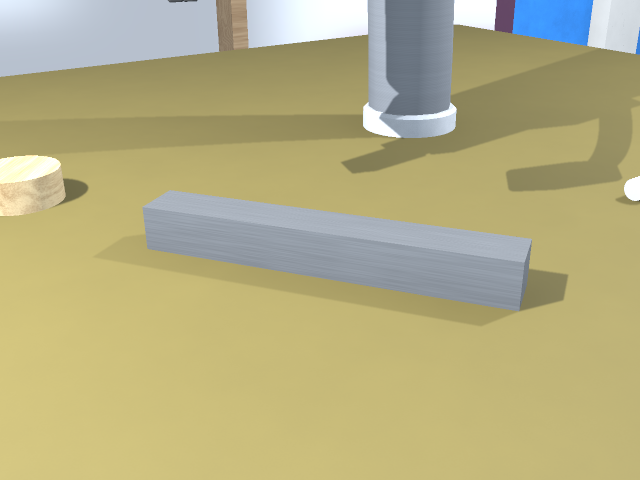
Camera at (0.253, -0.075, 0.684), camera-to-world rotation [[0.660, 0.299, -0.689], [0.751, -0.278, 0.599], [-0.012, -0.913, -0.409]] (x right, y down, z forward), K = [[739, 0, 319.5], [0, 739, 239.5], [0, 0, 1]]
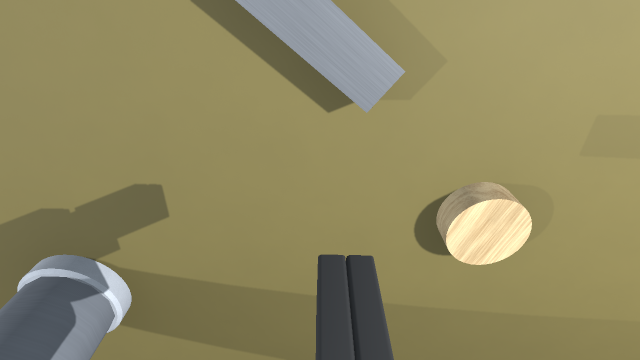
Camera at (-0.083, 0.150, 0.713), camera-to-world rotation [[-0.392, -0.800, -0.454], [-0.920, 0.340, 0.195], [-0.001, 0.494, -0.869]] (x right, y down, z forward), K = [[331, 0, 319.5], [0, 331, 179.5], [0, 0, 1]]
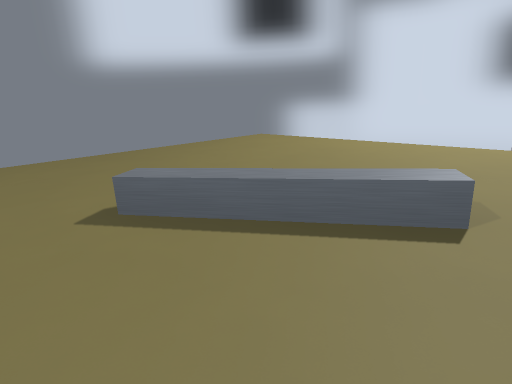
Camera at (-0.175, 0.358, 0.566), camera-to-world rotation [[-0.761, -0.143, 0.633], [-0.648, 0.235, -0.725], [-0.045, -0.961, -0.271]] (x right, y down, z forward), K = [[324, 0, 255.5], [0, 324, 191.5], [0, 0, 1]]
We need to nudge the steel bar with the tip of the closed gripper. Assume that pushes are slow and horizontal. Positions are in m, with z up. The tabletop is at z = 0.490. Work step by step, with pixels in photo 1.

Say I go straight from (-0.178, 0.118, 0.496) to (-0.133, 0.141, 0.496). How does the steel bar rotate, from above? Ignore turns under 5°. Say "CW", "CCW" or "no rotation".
Center of mass: (325, 244)
Path: (112, 223) to (178, 233)
The line of the push goes through the center of mass.
That leaves almost no lever to turn it.
Answer: no rotation
